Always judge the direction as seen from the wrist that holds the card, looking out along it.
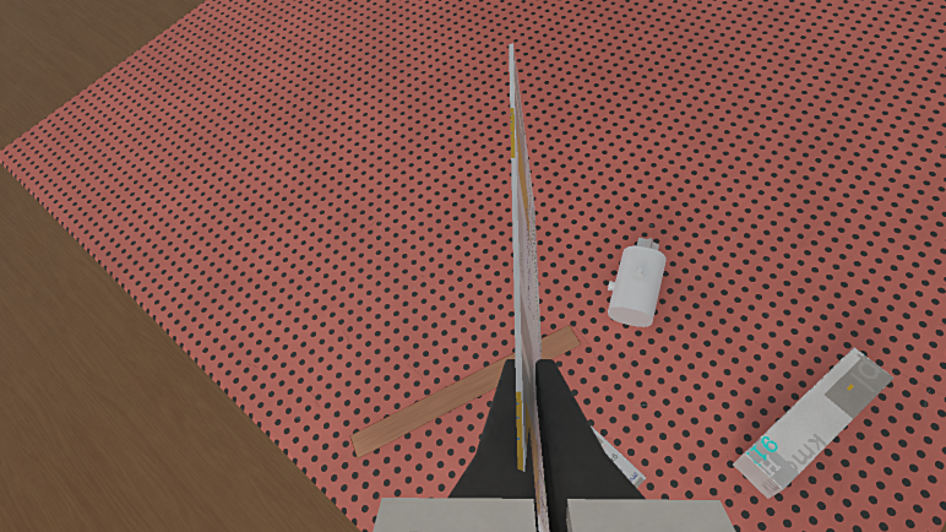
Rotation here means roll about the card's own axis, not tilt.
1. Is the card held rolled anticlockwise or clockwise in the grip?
Anticlockwise
